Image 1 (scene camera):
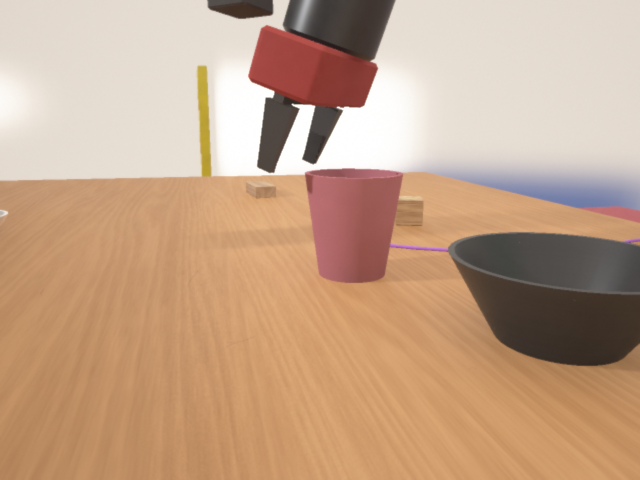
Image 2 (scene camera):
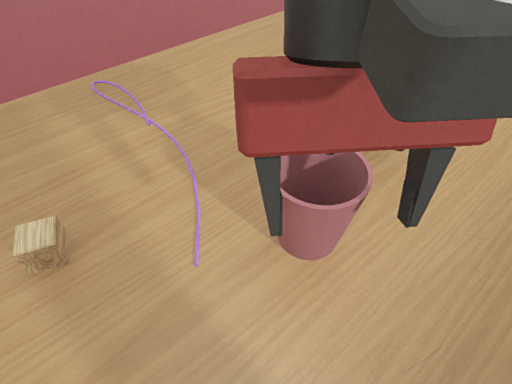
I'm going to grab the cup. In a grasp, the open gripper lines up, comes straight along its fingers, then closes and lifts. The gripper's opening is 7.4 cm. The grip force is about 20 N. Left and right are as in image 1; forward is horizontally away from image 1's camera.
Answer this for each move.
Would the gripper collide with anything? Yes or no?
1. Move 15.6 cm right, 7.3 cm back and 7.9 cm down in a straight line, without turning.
Yes
